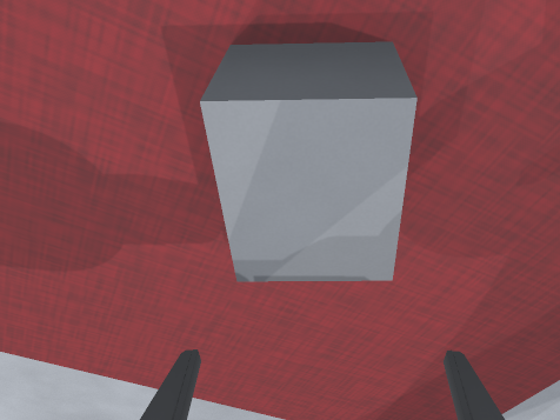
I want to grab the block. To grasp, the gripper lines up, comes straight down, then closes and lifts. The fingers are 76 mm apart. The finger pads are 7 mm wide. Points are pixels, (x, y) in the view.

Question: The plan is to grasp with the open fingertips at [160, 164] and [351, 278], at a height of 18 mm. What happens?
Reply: It slips out as the fingers close.
